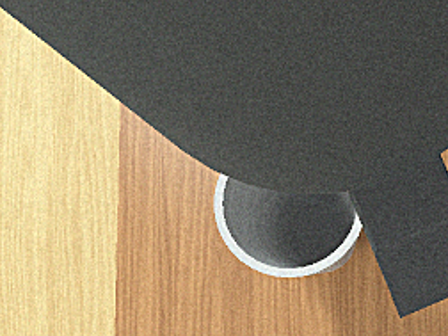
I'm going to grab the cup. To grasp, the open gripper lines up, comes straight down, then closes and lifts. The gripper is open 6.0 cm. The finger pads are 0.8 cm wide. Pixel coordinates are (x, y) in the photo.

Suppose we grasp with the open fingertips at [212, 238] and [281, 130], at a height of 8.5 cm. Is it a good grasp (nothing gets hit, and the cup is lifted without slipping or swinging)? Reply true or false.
false
